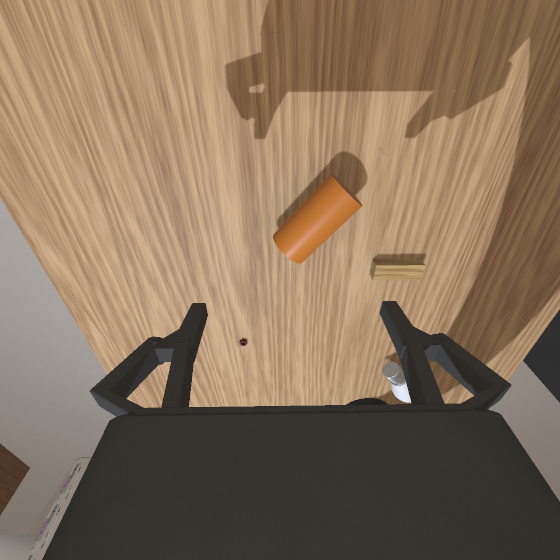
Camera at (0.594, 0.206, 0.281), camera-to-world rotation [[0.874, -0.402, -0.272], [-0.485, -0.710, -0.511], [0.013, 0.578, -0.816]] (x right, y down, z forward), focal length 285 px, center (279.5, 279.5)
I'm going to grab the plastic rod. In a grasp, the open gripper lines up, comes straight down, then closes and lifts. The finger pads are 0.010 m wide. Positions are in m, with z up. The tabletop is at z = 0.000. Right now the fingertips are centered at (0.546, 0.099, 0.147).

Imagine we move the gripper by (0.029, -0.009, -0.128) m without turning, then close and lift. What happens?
It's held firmly, and lifts cleanly.

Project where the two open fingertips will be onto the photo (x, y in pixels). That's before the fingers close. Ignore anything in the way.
(262, 217) and (373, 216)

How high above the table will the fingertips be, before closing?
0.019 m

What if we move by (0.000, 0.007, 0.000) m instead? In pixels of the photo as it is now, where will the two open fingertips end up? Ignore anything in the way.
(200, 302) and (377, 300)

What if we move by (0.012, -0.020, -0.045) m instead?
(246, 281) and (386, 279)
